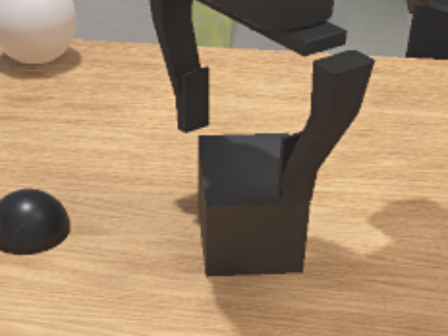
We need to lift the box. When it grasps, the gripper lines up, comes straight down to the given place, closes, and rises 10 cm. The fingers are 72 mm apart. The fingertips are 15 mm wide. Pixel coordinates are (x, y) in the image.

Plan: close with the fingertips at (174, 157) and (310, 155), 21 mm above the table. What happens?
The fingers miss it, and close on air.
